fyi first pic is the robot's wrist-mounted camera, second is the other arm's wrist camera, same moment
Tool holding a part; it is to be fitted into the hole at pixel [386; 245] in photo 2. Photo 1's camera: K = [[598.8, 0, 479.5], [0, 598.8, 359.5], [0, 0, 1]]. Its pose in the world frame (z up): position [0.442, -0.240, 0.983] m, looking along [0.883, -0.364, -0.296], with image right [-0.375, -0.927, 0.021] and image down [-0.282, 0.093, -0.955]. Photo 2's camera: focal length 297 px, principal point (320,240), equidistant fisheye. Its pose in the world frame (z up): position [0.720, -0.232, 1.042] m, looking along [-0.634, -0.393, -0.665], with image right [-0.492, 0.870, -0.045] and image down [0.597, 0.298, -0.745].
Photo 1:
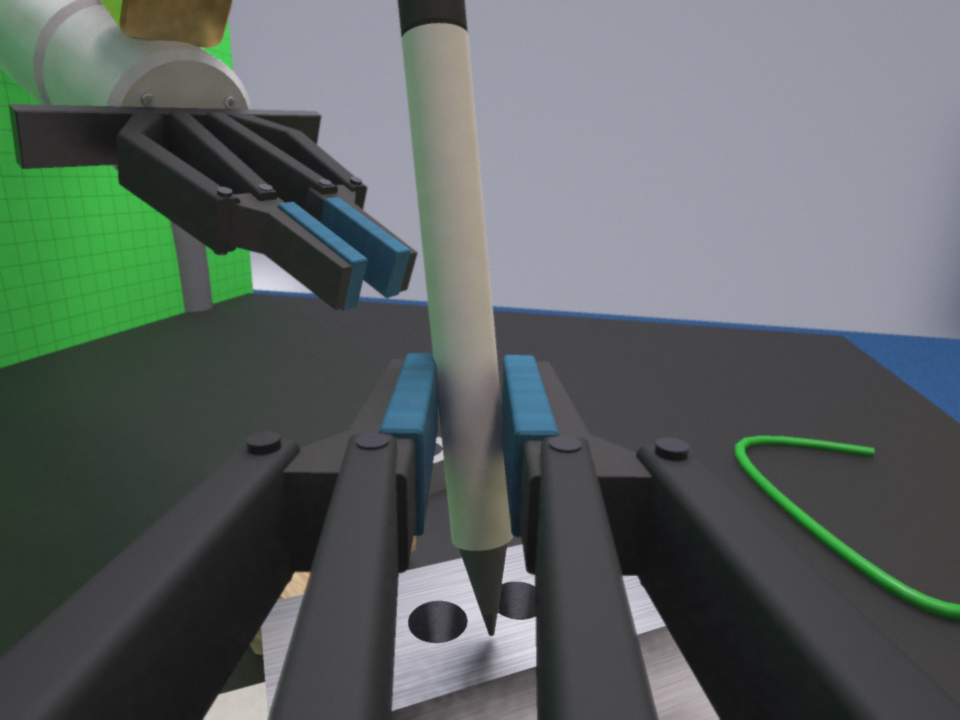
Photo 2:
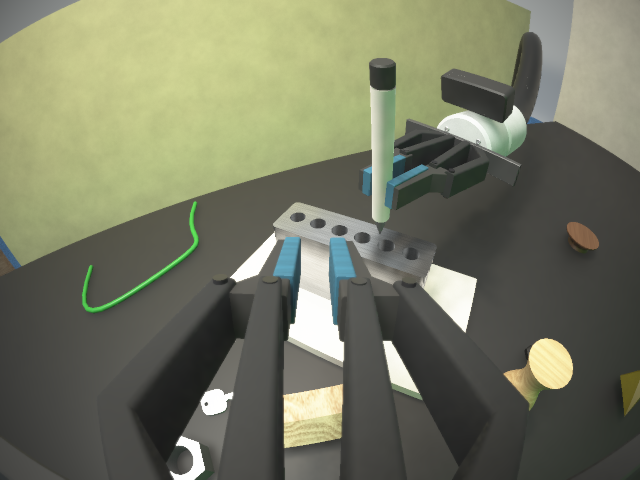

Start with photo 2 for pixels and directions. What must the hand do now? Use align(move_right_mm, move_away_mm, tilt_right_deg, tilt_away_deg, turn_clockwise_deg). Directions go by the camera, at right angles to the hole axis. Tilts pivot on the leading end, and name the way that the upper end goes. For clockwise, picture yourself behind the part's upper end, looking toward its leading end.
align(6.4, -11.8, 2, 13, 0)
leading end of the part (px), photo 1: (491,634)
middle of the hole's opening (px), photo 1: (437,620)
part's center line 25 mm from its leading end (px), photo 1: (481,526)
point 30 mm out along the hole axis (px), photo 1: (437,506)
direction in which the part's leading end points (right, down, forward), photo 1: [0.09, 0.99, 0.10]
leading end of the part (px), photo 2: (379,233)
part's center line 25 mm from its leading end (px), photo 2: (380,213)
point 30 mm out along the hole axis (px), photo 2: (390,214)
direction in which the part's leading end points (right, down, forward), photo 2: [0.13, 0.58, 0.80]
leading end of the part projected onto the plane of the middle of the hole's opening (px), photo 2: (379,234)
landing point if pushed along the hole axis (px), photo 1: (491,639)
